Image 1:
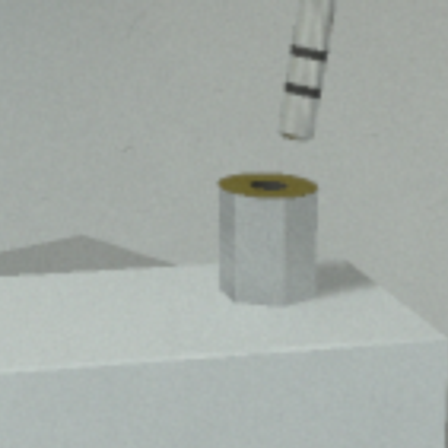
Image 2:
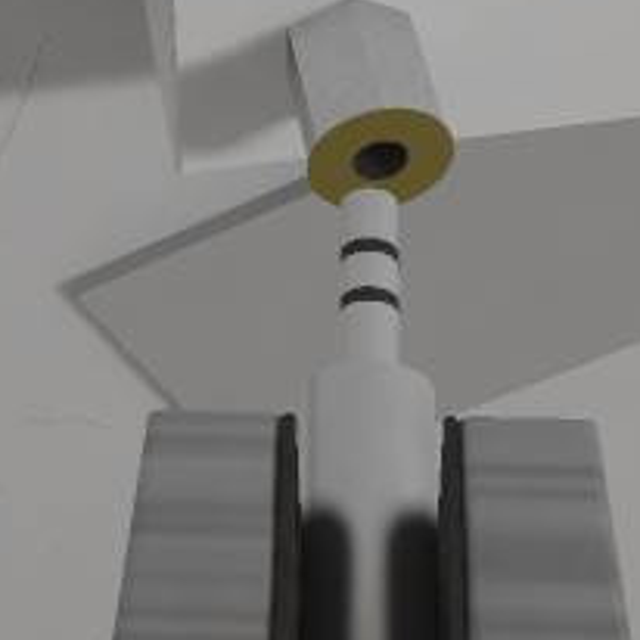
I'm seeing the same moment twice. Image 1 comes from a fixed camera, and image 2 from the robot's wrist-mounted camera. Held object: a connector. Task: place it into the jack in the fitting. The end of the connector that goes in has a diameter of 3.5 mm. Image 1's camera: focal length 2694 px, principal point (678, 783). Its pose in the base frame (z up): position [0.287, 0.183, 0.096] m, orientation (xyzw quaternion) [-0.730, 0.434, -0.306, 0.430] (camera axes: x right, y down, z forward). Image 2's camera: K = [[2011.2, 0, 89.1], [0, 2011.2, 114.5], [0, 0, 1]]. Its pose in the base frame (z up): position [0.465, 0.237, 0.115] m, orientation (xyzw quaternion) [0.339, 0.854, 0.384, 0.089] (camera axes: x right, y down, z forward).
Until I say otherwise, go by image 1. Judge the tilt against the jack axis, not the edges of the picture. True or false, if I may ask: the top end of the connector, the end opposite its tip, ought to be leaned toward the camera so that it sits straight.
True
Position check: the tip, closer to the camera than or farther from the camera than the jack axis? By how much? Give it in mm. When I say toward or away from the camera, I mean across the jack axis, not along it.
Closer, 1.5 mm
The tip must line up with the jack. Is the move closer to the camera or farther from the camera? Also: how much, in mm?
Farther, 1.5 mm
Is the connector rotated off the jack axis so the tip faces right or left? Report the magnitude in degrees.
Left, 9°
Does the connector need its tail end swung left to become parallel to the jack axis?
Yes
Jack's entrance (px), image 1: (268, 185)
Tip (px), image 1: (294, 139)
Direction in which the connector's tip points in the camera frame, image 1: [-0.20, 0.94, 0.26]
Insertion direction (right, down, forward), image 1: [-0.07, 0.89, 0.44]
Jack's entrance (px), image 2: (380, 160)
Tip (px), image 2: (369, 197)
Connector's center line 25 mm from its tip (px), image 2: (368, 568)
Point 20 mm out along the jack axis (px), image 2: (451, 411)
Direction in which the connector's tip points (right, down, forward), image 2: [0.09, -0.79, 0.60]
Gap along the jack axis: 5.0 mm
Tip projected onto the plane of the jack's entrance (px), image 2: (353, 139)
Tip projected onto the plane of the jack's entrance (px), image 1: (294, 190)
